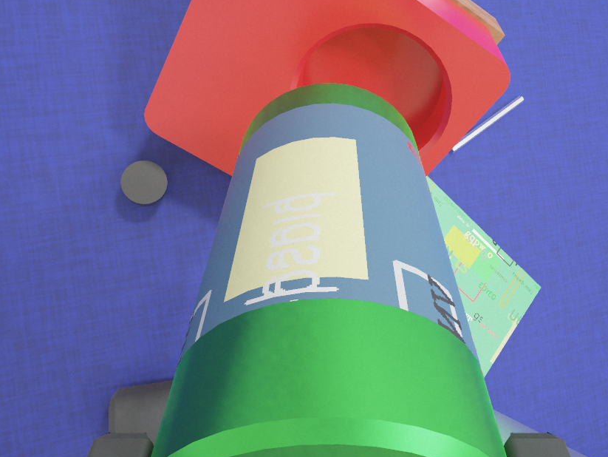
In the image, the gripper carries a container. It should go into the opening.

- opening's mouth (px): (369, 105)
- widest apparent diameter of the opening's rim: 151 px
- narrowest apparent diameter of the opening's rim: 139 px
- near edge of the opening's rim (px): (382, 30)
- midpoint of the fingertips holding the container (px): (328, 447)
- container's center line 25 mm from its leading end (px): (328, 214)
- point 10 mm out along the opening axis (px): (368, 117)
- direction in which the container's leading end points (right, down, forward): [0.00, -0.59, 0.81]
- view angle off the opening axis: 25 deg
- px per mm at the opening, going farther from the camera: 2.5
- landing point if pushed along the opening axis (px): (341, 103)
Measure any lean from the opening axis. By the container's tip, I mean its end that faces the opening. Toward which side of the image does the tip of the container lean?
Left
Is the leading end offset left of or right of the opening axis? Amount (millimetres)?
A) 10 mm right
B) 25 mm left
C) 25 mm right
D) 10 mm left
D
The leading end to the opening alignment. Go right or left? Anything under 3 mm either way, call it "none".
right
